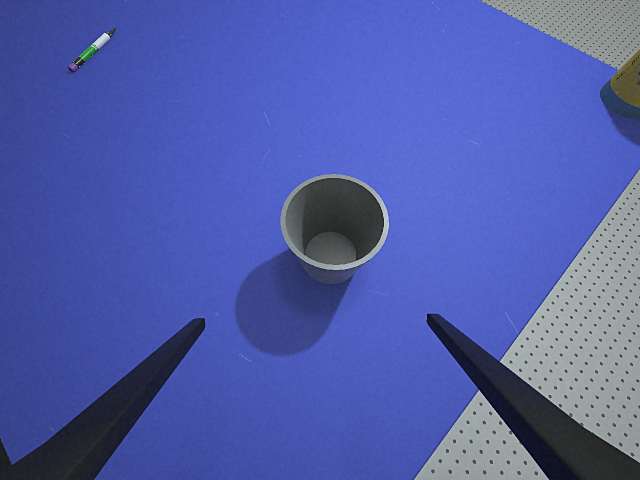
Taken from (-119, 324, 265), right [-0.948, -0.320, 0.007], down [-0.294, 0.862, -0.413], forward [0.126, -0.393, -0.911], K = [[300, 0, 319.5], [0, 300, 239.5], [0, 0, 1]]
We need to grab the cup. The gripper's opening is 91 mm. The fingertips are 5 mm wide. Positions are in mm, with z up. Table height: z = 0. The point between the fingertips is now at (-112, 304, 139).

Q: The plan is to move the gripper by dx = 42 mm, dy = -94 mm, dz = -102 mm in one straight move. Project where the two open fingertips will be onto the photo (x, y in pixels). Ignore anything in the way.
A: (253, 220) and (359, 218)

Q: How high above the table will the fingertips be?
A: 36 mm

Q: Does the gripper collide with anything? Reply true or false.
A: true

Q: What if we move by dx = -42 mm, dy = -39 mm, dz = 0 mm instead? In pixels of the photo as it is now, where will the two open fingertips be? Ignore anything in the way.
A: (331, 269) and (535, 265)

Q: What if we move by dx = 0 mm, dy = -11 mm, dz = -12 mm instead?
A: (225, 304) and (422, 300)
